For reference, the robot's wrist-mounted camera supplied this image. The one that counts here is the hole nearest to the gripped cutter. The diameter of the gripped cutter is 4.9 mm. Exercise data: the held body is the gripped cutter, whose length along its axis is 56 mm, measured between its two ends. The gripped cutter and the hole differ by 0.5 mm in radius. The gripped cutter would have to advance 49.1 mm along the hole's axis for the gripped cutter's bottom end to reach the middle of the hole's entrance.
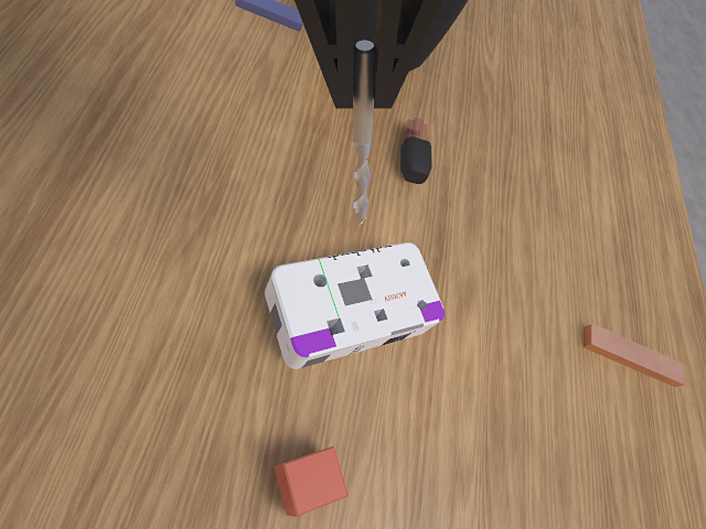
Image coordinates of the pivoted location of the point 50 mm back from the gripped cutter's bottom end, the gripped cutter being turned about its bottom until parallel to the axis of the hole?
(434, 101)
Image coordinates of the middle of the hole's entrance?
(320, 280)
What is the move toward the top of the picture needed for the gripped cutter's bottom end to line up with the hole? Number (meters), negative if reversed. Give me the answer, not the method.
0.000
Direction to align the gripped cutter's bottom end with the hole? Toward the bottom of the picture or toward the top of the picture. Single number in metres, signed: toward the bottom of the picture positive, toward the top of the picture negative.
0.000
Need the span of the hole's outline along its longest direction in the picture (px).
14 px
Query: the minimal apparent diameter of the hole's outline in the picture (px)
13 px
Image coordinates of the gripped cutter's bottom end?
(360, 218)
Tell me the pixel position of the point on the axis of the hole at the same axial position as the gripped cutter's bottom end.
(360, 217)
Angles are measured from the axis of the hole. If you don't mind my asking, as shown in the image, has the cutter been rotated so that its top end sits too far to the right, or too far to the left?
Its top end sits 17.8° too far to the left.
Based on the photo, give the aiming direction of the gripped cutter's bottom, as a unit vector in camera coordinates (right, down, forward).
[0.00, 0.56, 0.83]
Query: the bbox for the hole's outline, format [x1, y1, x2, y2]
[313, 274, 327, 287]
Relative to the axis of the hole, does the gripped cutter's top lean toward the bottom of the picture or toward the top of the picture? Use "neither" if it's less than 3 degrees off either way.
Up
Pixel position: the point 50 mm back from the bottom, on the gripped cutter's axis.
(364, 72)
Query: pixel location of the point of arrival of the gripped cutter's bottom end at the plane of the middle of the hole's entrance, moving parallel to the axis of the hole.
(320, 280)
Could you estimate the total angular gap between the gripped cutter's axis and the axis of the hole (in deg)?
19.6 degrees
